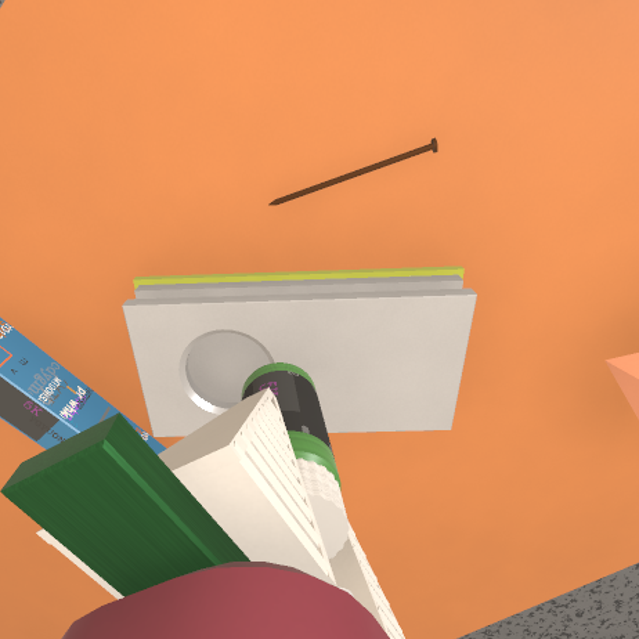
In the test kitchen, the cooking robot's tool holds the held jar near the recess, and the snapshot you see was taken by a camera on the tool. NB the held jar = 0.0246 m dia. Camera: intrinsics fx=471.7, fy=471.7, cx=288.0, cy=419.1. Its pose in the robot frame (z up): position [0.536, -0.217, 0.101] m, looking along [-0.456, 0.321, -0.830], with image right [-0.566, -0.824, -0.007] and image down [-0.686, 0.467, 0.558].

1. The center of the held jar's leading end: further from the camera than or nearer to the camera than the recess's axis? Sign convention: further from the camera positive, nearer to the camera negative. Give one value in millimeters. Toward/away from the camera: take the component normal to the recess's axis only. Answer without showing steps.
-4

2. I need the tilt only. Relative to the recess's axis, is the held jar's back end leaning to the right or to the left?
right

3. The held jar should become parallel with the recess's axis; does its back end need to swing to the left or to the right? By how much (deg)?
left, 4°

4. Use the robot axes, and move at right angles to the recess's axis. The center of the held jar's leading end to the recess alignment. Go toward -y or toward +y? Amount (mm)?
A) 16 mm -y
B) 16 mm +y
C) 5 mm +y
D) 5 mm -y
B

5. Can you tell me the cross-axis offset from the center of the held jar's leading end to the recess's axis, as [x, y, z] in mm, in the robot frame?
[9.6, 15.9, 0.0]

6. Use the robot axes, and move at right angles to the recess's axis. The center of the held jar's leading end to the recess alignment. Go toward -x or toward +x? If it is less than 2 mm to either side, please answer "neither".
+x

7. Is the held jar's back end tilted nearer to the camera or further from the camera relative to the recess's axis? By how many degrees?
nearer, 3°

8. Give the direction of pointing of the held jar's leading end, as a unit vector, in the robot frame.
[0.02, 0.09, -1.00]

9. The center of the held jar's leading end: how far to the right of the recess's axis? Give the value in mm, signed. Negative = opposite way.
18

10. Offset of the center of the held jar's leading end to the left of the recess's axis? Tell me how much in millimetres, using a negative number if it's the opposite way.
-18

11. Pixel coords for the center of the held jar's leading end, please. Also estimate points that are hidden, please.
(278, 393)

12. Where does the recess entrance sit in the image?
(228, 375)

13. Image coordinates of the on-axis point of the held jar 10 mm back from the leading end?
(280, 409)

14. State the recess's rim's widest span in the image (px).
88 px

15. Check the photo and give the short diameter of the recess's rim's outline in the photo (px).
75 px

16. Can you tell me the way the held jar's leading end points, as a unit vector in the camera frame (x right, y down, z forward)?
[-0.08, -0.52, 0.85]

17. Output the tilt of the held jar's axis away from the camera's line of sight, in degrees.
29°

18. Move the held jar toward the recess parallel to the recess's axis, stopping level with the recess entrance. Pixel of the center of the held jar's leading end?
(279, 373)

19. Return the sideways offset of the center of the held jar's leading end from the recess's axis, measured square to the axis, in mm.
19 mm
